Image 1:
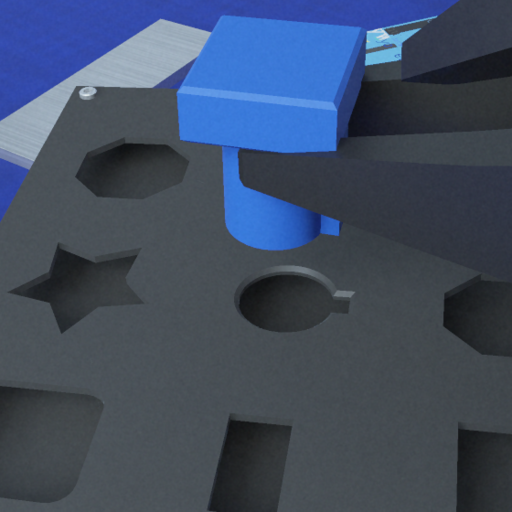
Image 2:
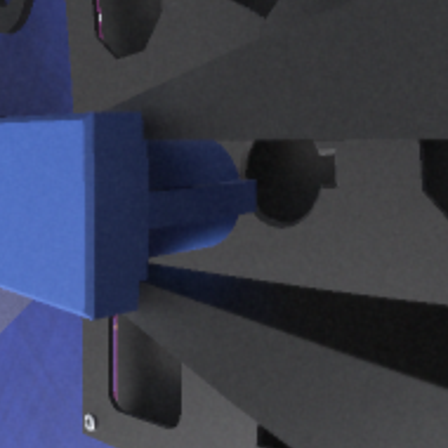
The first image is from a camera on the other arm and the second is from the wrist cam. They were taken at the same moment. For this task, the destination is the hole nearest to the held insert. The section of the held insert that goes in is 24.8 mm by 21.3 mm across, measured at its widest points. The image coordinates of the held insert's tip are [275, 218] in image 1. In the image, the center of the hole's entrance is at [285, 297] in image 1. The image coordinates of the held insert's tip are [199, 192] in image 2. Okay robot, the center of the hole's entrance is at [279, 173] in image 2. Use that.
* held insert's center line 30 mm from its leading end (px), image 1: [274, 97]
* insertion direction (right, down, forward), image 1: [0.10, 0.80, 0.59]
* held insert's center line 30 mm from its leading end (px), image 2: [77, 205]
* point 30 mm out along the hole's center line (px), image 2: [182, 177]
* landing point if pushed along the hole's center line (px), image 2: [275, 186]
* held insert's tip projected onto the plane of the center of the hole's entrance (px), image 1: [278, 305]

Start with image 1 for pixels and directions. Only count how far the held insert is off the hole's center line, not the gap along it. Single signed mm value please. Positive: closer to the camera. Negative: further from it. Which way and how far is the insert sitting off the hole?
3

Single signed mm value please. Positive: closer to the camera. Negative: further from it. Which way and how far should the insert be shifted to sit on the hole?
-3

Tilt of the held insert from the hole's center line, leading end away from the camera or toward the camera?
away

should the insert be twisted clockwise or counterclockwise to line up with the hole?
counterclockwise

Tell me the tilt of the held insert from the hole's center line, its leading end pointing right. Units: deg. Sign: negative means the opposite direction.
-1

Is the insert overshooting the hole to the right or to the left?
left

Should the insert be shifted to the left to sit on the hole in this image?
No

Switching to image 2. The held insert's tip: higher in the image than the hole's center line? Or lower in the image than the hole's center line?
lower
